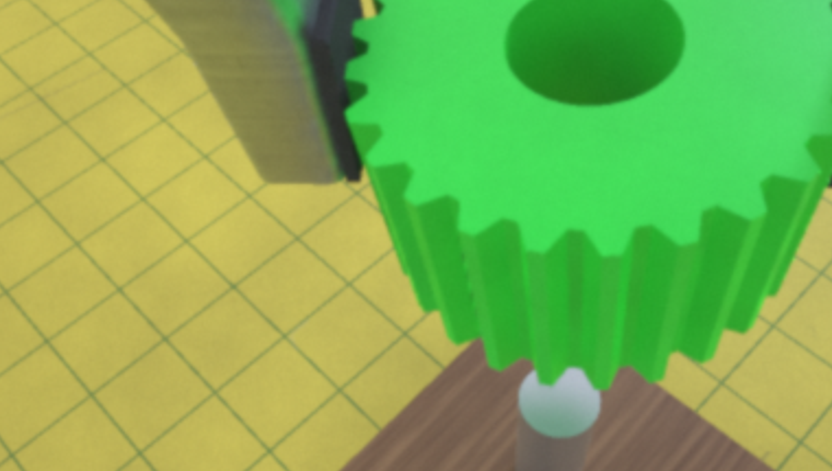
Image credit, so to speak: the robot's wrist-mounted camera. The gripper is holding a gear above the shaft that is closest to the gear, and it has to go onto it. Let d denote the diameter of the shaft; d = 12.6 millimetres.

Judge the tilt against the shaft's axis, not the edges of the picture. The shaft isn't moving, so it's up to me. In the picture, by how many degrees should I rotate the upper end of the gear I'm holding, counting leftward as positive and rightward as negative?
-4°
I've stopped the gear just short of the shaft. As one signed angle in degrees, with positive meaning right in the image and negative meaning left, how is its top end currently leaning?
-4°
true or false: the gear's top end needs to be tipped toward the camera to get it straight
false
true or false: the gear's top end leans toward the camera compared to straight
true
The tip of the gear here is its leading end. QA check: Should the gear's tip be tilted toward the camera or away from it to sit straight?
The tip should be tilted 2° toward the camera.
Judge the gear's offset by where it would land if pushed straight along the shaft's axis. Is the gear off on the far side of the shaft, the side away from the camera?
Yes
